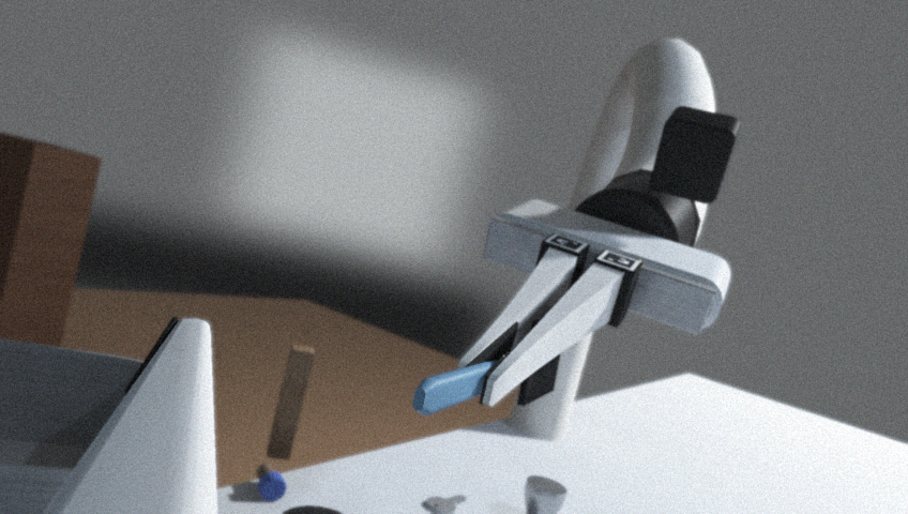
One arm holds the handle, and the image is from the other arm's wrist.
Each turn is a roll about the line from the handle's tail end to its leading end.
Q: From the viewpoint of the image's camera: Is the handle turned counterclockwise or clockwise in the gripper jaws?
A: counterclockwise

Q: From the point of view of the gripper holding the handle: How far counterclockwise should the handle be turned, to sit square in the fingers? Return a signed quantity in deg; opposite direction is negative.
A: 9

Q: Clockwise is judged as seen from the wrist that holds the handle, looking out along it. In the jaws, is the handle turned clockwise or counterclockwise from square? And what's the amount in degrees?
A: 9 deg clockwise
